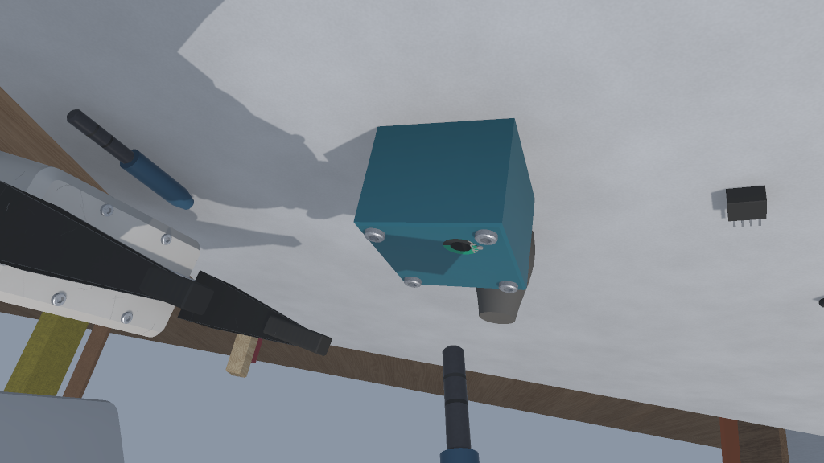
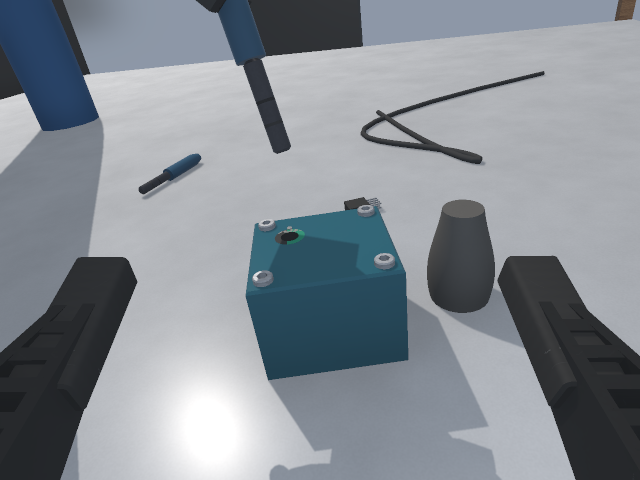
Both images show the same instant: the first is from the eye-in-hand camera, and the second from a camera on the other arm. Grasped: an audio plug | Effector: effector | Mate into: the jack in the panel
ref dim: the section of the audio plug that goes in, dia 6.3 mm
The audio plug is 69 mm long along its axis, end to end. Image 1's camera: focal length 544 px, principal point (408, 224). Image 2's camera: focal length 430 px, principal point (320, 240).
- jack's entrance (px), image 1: (460, 246)
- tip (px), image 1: (452, 348)
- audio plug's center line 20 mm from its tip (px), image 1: (456, 416)
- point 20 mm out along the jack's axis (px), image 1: (451, 306)
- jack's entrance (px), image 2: (289, 236)
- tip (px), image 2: (283, 151)
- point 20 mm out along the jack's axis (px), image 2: (280, 186)
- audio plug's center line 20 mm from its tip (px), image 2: (262, 91)
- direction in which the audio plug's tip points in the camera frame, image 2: [0.31, 0.91, 0.27]
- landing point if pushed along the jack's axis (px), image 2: (297, 233)
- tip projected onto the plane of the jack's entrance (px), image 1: (467, 250)

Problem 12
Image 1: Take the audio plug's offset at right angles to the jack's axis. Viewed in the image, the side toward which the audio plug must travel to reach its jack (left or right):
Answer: Left

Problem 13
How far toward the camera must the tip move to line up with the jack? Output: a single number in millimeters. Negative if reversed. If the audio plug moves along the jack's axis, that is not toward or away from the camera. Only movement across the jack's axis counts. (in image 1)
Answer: 2

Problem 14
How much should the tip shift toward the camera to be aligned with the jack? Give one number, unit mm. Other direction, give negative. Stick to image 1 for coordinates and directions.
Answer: 2

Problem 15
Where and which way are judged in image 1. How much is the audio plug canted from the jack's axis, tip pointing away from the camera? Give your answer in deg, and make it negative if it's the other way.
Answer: 14

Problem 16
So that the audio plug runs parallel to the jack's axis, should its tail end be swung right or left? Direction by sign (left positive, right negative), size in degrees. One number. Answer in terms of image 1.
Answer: 10

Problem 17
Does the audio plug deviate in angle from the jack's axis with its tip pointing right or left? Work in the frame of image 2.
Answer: right

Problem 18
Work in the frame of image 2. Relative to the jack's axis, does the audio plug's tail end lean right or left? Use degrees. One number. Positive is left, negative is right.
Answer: 9
